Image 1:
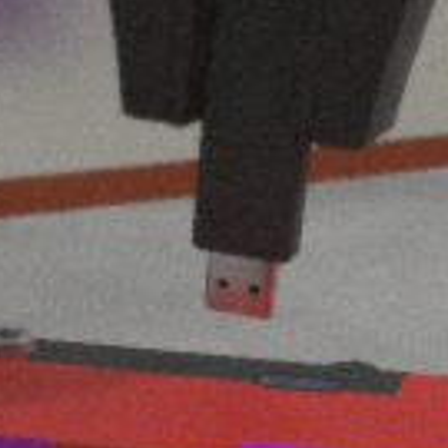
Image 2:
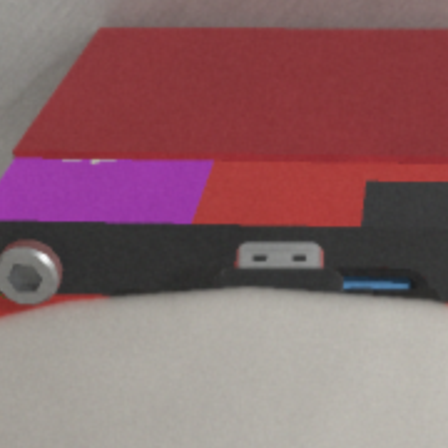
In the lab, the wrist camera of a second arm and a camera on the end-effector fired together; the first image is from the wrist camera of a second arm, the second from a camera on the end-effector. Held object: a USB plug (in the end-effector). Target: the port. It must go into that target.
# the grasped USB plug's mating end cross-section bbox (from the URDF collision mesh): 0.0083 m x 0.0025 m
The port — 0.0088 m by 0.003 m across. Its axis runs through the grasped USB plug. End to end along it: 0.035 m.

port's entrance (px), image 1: (300, 382)
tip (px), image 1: (238, 312)
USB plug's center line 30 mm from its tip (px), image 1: (266, 34)
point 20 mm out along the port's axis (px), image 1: (304, 196)
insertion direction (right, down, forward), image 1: [0.01, 0.93, 0.37]
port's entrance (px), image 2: (375, 290)
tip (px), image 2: (279, 253)
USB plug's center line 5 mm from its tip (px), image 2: (279, 279)
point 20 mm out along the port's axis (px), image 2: (365, 407)
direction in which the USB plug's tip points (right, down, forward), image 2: [0.00, -0.35, 0.94]
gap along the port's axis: 5.2 mm
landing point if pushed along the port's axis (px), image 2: (285, 227)
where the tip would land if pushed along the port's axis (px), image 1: (238, 357)
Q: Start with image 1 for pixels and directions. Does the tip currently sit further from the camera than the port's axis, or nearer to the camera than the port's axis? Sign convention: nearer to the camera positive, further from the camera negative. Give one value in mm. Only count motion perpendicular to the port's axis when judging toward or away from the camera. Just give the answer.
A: -8.9
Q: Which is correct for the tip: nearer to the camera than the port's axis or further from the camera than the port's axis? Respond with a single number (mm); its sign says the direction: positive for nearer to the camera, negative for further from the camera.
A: -8.9
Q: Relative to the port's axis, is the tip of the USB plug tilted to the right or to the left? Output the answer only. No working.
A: left
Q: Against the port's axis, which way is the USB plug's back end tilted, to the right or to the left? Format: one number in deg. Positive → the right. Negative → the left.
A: +5
